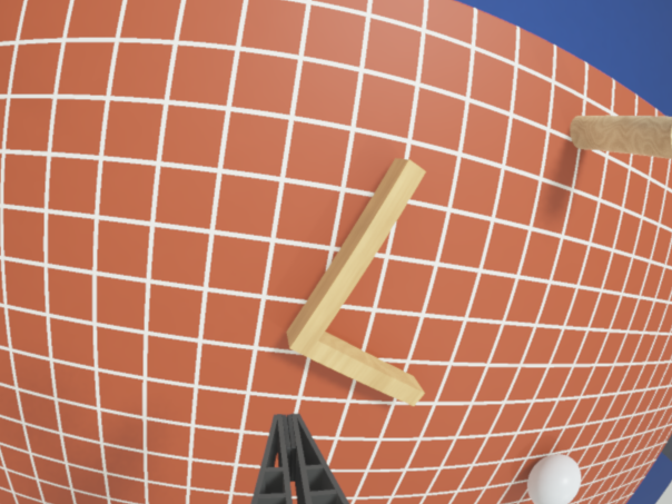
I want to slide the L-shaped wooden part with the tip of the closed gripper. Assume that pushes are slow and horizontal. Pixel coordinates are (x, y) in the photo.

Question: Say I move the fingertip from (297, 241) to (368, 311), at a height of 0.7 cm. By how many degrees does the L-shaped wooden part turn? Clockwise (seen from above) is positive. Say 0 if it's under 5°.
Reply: 0
